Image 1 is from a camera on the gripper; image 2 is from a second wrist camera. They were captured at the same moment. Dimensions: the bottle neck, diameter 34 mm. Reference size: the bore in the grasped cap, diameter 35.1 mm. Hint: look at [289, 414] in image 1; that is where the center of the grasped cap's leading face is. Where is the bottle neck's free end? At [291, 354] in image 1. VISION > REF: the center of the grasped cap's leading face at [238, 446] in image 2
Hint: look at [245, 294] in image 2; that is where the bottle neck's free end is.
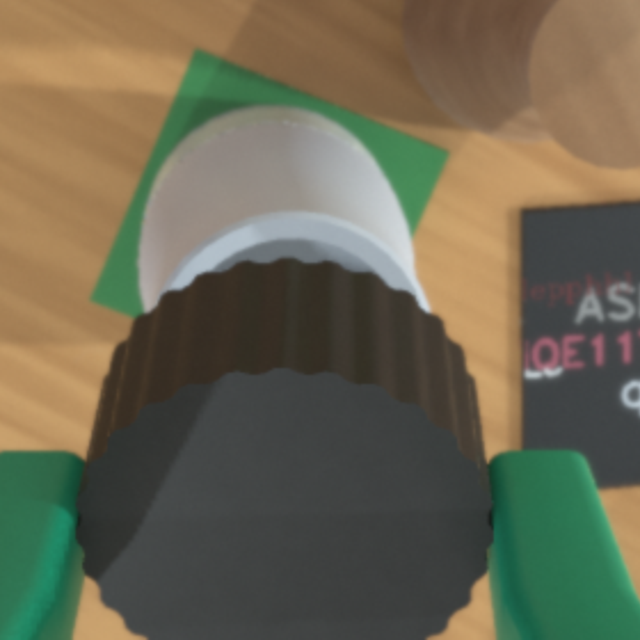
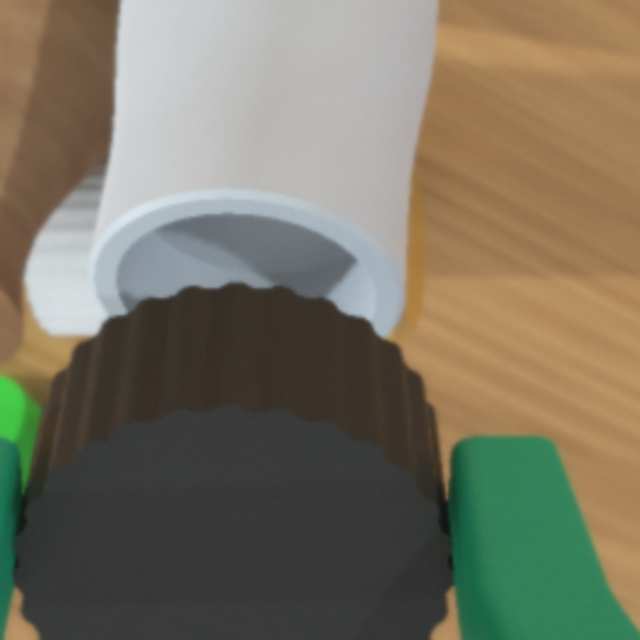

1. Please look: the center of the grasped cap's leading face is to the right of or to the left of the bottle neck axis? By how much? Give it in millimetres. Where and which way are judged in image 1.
1.2 mm left

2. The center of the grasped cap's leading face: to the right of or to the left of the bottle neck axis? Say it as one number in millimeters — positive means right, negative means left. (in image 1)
-1.2

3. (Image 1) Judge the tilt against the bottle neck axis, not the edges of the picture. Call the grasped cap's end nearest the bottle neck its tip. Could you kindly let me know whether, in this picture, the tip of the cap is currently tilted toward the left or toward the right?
The tip is tilted toward the right.

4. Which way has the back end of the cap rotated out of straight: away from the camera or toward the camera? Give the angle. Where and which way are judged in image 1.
Away from the camera, 18°

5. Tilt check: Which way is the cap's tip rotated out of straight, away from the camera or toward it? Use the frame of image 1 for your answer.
The tip is rotated 18° toward the camera.
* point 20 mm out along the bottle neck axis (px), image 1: [302, 415]
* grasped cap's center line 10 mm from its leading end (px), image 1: [287, 480]
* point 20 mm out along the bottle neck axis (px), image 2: [225, 462]
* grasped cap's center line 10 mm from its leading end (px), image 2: [236, 518]
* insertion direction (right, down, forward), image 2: [0.08, -0.72, 0.69]
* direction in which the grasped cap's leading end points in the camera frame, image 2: [0.00, -0.46, 0.89]
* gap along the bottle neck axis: 18.4 mm
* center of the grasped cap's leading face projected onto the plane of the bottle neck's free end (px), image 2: [256, 292]
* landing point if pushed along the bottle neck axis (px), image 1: [281, 359]

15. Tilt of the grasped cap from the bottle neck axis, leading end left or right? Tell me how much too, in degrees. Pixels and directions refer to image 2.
3° left

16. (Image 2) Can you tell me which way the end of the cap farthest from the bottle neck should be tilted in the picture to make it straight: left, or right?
Left
